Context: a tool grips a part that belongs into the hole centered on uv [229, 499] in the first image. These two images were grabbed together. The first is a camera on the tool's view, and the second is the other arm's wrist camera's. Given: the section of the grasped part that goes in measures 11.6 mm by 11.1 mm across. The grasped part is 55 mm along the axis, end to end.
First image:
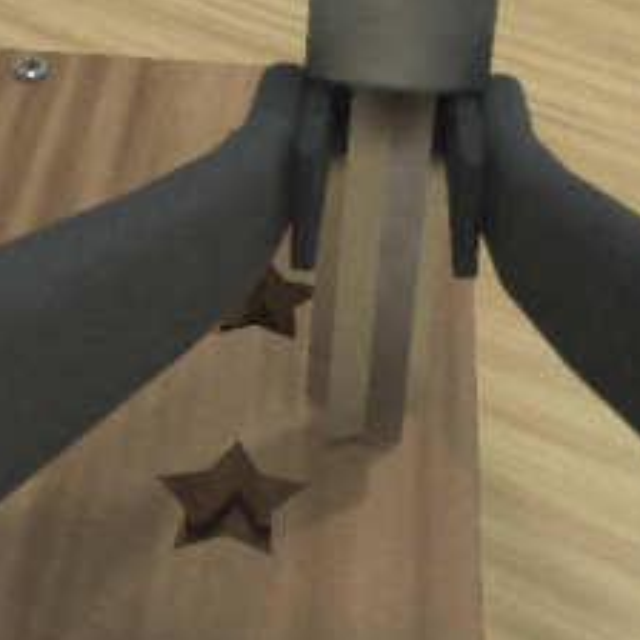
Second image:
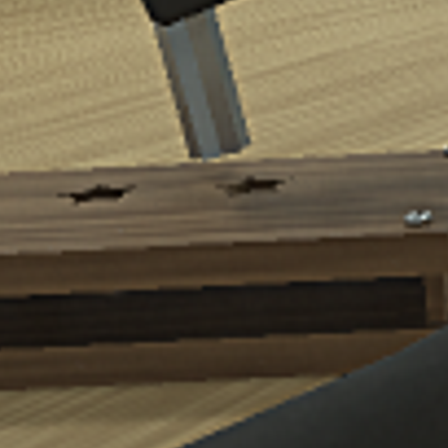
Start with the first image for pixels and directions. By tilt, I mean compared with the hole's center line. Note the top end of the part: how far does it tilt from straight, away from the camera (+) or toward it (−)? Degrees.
9°
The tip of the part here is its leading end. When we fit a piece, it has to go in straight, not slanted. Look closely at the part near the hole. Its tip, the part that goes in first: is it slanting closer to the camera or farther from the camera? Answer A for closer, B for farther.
A
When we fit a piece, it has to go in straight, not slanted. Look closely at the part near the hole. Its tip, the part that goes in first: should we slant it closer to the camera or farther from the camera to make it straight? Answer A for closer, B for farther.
B
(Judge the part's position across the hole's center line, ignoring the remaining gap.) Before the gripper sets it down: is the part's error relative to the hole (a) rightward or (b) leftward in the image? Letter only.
a
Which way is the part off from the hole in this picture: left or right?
right
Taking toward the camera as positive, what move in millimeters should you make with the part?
8.0 mm
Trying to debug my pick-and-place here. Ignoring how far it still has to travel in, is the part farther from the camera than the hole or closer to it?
Farther
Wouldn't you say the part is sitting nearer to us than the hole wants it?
No
